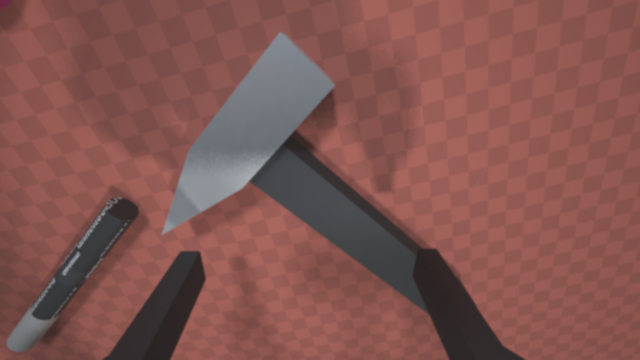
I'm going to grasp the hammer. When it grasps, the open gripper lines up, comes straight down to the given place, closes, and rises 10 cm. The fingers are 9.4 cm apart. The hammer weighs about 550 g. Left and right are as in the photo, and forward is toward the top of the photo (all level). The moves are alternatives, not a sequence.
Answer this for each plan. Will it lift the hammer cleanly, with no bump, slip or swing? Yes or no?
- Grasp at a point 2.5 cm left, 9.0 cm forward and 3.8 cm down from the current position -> No
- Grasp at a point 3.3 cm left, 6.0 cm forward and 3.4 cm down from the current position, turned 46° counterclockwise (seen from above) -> No
